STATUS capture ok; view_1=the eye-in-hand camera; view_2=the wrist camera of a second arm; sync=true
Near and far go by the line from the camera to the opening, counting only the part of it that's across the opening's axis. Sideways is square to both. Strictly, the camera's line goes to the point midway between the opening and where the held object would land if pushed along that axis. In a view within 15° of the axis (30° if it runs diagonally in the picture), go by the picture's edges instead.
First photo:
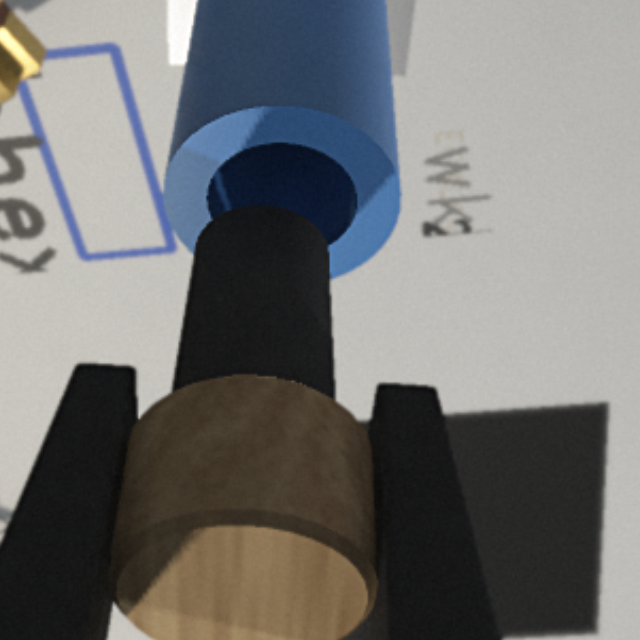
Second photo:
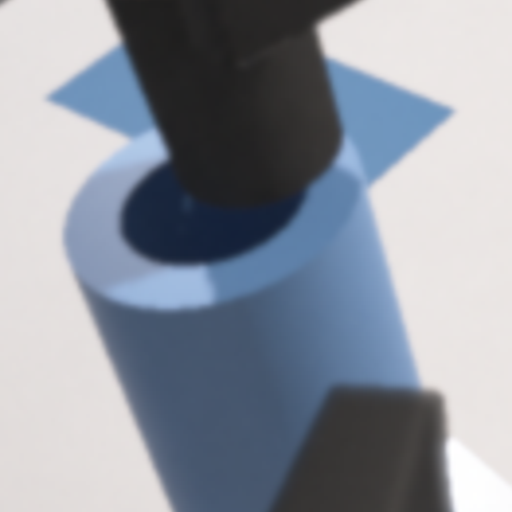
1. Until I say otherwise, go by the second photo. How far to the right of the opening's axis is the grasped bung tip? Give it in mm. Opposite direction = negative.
5.7
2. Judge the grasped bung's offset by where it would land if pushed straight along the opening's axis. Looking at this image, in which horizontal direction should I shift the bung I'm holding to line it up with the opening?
To the left.
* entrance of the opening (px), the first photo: (282, 202)
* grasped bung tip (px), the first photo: (261, 256)
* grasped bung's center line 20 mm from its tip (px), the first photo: (254, 381)
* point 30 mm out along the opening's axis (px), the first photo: (272, 391)
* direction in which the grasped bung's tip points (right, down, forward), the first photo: [0.01, -0.62, 0.79]
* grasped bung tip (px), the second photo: (260, 151)
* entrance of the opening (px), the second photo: (214, 200)
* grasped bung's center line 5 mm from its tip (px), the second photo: (248, 113)
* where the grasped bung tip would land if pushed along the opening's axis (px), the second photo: (270, 182)
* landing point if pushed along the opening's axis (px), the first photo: (263, 232)
